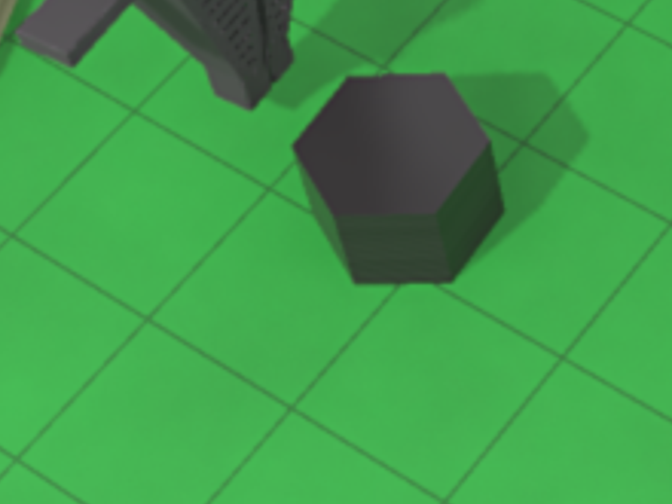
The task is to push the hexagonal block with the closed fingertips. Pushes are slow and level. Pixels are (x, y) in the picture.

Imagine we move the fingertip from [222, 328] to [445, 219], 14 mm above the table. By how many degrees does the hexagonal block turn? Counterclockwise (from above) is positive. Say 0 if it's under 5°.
50

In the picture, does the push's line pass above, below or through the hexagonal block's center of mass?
Below it

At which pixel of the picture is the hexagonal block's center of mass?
[400, 179]

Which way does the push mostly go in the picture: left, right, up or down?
right
